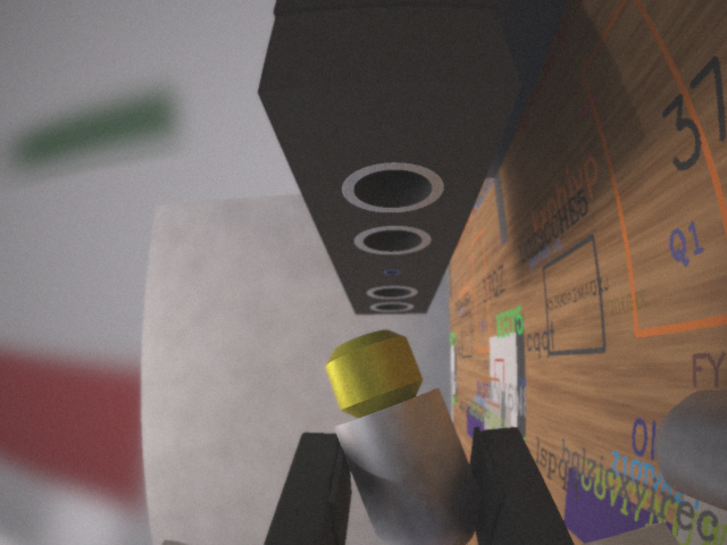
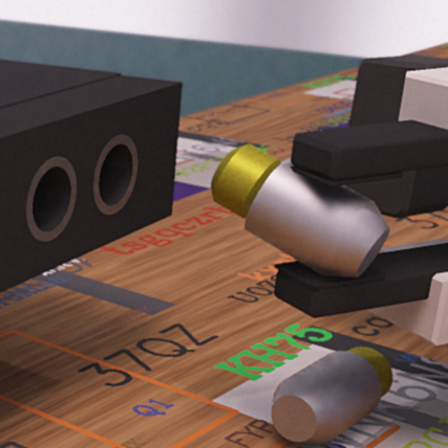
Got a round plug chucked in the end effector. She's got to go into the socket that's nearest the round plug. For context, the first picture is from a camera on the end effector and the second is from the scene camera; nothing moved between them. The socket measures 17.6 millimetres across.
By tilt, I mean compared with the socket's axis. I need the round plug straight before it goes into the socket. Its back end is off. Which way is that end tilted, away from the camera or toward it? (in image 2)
Away from the camera.

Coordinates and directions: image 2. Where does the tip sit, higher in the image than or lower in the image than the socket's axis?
Higher

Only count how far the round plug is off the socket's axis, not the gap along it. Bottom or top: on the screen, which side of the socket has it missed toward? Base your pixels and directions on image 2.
top

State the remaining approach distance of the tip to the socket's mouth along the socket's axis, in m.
0.0333 m

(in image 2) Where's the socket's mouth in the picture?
(116, 175)

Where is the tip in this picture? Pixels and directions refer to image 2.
(224, 168)

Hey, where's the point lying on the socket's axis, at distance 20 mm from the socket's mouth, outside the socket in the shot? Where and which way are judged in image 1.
(395, 276)

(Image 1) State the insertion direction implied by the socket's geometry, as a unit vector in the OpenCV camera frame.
[0.00, -0.96, 0.30]

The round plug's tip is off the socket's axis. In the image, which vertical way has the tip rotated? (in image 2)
Up

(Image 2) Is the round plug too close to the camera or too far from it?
Too close

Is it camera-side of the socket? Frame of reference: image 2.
Yes.

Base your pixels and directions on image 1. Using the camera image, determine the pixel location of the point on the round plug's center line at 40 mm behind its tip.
(433, 526)

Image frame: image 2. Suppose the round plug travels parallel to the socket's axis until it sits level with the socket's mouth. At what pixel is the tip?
(117, 150)

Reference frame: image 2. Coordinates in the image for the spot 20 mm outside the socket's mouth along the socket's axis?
(177, 186)

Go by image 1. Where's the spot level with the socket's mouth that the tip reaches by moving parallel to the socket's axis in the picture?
(361, 191)

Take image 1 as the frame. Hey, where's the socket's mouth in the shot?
(392, 190)

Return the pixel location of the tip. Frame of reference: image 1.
(361, 341)

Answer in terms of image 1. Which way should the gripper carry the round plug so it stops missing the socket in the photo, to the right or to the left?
It should carry it to the right.

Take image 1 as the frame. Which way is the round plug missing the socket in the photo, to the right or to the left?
It's missing it to the left.

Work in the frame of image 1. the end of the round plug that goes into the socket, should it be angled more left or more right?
right

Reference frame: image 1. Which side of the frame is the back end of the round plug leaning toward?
Right
